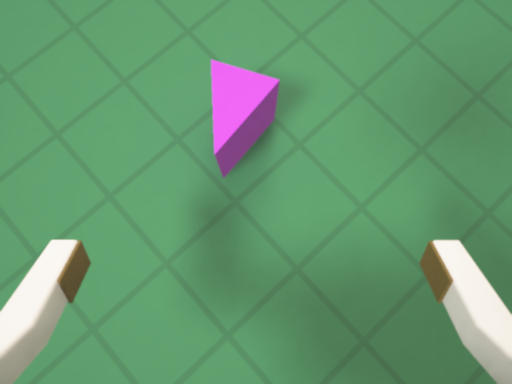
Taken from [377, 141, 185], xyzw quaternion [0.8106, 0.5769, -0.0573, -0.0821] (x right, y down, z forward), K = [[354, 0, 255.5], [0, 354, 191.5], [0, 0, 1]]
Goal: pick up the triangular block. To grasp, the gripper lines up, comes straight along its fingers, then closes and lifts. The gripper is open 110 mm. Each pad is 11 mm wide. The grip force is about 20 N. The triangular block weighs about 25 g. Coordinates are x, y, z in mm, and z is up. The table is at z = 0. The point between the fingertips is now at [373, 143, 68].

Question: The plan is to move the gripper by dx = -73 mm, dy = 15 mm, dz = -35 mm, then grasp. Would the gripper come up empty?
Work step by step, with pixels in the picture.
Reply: Open fingertips: [114, 92] and [351, 93]
Their height above the table: 33 mm
Way in: clear.
The fingers overlap it by 22 mm from their tips.
Width at the pads: 30 mm
Once gripped, the pads press on it about 5° from head-on.
Weight: about 25 g
Center of mass: [237, 117]
The pads can hold that.
Answer: No
